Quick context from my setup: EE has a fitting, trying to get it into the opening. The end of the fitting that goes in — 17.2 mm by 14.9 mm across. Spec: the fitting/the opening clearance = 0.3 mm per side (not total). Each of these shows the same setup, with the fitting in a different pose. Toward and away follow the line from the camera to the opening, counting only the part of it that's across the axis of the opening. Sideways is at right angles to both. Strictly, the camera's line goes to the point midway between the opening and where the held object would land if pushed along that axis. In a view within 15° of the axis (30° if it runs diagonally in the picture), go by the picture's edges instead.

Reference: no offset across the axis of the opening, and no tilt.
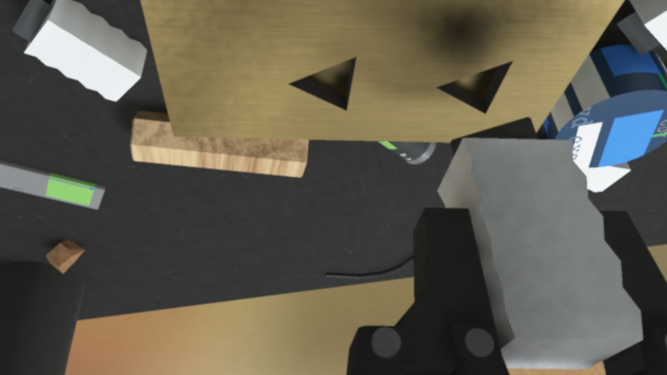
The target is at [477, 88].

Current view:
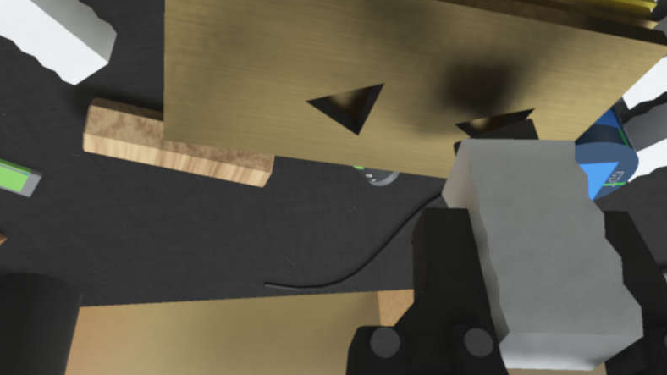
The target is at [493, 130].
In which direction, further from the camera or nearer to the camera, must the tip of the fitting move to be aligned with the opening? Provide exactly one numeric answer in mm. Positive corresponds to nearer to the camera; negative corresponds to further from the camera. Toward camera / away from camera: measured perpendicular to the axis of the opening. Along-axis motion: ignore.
-3

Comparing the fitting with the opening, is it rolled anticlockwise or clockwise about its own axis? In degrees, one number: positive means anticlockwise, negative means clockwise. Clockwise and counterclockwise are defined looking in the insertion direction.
13

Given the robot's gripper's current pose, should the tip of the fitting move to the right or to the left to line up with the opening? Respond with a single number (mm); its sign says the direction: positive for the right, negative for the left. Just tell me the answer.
0

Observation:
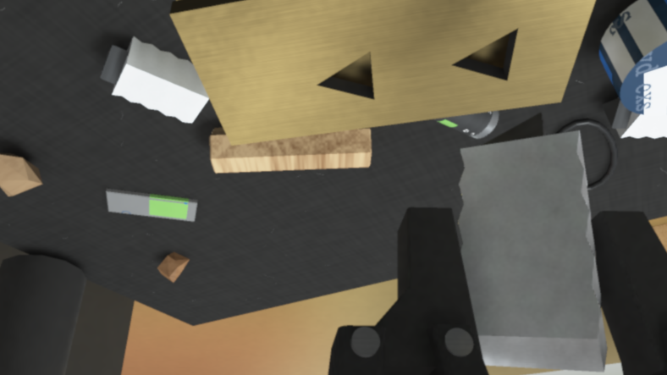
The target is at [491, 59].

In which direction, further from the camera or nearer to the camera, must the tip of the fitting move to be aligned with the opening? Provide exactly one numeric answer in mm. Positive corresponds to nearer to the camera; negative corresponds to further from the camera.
-3

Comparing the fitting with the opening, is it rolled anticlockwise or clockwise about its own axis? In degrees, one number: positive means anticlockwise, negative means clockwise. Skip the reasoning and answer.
18

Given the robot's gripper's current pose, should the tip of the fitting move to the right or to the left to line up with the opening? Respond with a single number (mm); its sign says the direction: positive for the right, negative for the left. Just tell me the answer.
-1

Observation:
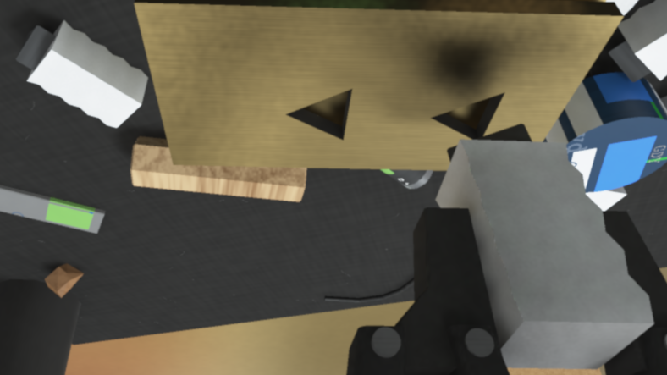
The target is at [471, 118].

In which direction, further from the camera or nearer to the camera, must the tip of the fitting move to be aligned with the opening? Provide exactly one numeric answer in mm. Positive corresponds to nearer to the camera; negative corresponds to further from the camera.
-2

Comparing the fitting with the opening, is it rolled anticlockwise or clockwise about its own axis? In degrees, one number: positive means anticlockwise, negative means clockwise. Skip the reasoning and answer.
-1

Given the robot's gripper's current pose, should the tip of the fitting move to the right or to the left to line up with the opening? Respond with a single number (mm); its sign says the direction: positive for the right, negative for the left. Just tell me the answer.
-2

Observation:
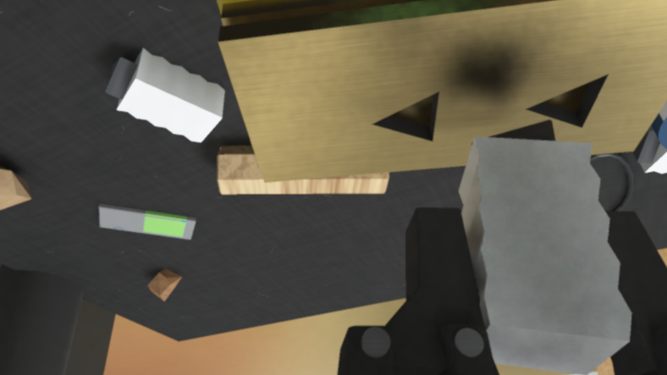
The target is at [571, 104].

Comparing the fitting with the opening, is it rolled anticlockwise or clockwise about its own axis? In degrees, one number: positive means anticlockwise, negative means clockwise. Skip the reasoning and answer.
-3

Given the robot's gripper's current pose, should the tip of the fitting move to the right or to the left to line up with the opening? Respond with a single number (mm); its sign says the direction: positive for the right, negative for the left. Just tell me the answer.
13

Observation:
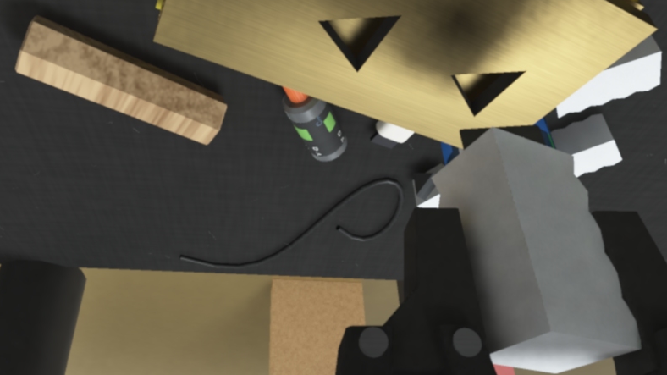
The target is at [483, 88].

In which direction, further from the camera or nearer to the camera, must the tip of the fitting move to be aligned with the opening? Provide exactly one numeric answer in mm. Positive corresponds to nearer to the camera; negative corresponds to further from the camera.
-2

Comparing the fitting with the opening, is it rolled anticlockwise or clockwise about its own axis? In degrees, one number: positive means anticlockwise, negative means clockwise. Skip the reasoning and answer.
1

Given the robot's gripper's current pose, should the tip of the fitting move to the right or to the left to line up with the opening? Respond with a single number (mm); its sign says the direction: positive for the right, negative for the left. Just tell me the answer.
1

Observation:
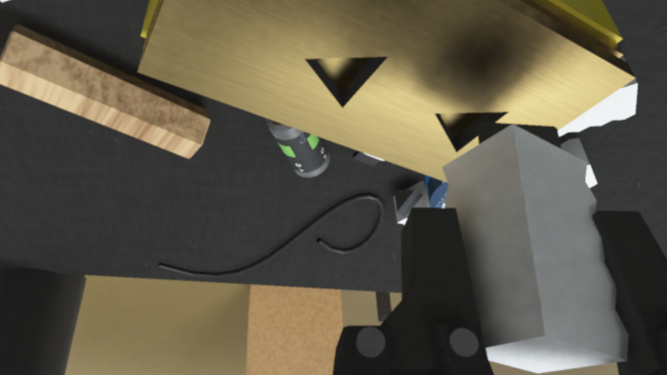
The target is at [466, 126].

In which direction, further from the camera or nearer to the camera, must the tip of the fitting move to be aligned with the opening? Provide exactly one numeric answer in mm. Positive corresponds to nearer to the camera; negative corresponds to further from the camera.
-6

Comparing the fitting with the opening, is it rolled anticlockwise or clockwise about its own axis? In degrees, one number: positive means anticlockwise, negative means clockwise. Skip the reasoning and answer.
-1

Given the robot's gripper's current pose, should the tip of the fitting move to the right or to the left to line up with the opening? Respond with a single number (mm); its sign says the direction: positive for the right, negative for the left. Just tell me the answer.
-8

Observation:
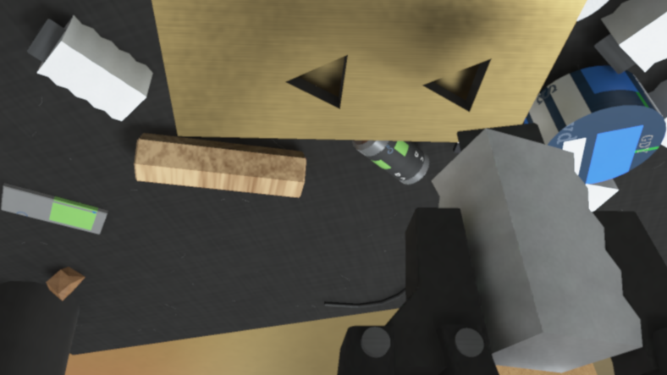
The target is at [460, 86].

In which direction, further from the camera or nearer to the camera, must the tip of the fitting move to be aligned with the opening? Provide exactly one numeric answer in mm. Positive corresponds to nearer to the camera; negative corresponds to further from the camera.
-4

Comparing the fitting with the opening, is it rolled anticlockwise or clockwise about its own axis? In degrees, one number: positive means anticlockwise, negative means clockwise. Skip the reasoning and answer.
-18

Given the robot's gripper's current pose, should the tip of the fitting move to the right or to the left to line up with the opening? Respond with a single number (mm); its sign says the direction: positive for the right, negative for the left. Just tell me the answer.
-3
